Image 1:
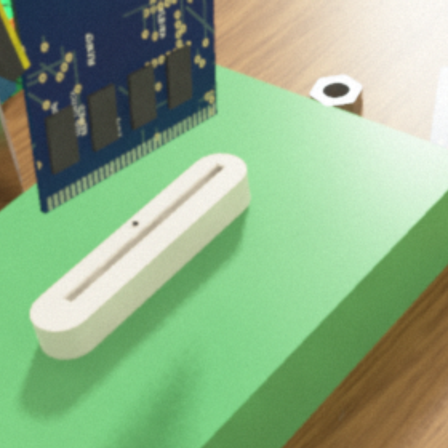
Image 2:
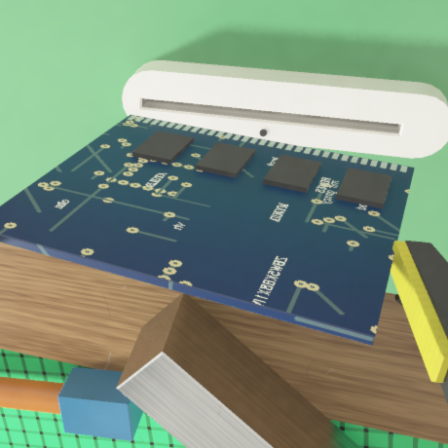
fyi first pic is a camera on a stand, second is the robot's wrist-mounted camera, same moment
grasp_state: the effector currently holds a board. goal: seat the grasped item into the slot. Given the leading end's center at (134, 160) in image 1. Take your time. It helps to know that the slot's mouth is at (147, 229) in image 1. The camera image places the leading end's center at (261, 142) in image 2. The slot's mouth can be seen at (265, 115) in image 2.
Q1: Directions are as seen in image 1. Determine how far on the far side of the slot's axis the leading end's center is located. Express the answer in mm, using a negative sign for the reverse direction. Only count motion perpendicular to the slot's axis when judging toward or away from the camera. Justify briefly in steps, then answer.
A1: Image 1: leading end at (134, 160), slot at (147, 229)
Image 2: leading end at (261, 142), slot at (265, 115)
Let g be the gap along the axis, d the offset away from image 1's camera, and s the offset to the right in image 1
s ≈ 0.6 mm
In image 1 it looks 17.9 mm out along the axis: 0.78 g + 0.63 d = 17.9
In image 2 it looks 5.8 mm out along the axis: 0.33 g + 0.8 d - 0.5 s = 5.8
Solving: g = 25.2 mm, d = -2.8 mm
Answer: -2.8

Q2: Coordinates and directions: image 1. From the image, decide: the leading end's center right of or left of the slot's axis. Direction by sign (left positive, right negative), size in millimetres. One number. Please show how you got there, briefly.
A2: Leading end at (134, 160), slot at (147, 229)
Gap along the axis ≈ 25.3 mm
Pushed straight in, it lands at (151, 235)
Its miss has a component of 2.1 px right
Scale that way ≈ 3.62 px/mm
Offset = 2.1 / 3.62 = 0.6 mm
Answer: -0.6

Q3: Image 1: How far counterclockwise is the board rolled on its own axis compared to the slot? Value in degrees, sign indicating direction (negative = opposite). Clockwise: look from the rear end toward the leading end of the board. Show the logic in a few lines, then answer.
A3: Across its leading end, its midline runs from (46, 211) to (212, 115)
Matched to the slot, that would run from (48, 212) to (210, 114)
So it's rolled about 1° clockwise
Answer: -1

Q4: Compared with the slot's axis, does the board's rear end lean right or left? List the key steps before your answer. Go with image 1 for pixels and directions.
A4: Leading end at (134, 160)
30 mm back along its center line: (125, 53)
If it were straight, that would be at (111, 60)
The difference has a component of 15.7 px right
At about 4.12 px/mm, that's 15.7 / 4.12 = 3.8 mm
Its rear end leans asin(3.8 / 30) = 7° that way, so its leading end points left
Answer: Right

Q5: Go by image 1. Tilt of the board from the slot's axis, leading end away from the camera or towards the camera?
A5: Towards

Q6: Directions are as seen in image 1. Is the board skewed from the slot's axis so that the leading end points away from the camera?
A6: No
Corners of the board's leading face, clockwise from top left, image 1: (44, 210), (210, 114), (214, 116), (48, 213)
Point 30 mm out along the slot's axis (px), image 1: (127, 140)
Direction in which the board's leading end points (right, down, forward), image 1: [-0.05, 0.72, 0.70]
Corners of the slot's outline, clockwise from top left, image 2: (143, 99), (400, 124), (398, 134), (142, 107)
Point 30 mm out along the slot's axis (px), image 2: (252, 159)
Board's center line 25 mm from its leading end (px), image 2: (230, 181)
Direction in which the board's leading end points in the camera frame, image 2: [0.43, -0.42, 0.80]
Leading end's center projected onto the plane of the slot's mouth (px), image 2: (272, 107)

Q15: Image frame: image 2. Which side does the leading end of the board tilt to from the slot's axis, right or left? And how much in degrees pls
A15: Right, 9 deg

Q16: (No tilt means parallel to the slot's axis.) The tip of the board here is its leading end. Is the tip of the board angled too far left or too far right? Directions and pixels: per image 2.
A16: Too far right
